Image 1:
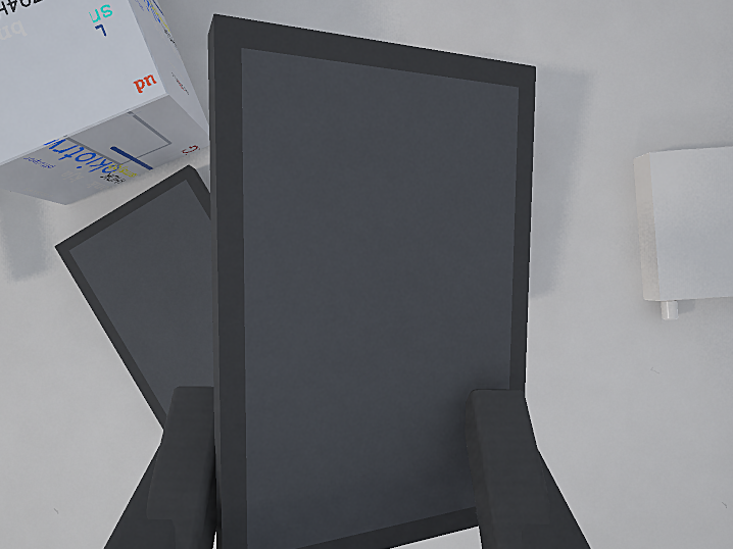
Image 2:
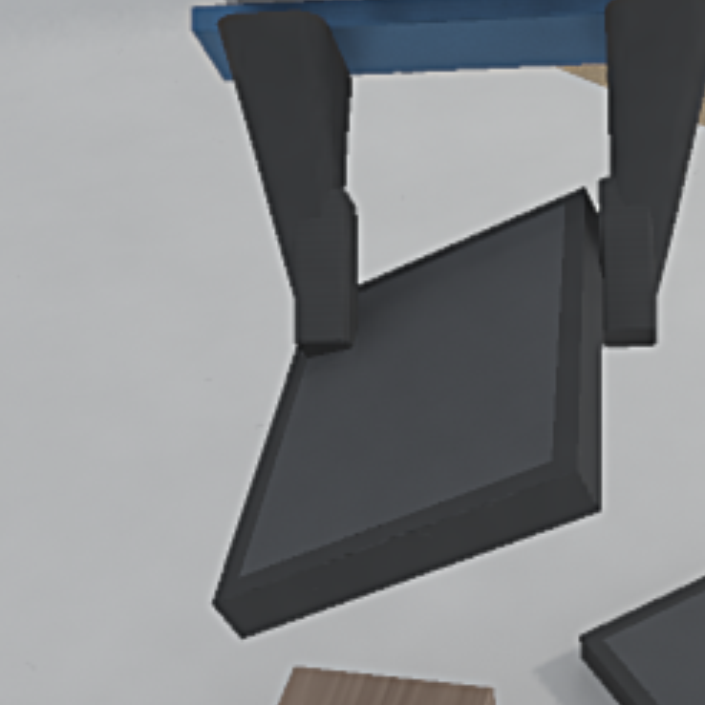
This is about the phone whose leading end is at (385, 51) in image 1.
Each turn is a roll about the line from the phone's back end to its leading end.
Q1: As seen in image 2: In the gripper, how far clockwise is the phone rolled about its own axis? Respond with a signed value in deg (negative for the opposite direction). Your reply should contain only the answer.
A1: -22

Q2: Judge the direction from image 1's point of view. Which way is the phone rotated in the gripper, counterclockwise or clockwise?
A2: Clockwise

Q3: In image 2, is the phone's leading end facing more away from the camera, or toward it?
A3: Toward
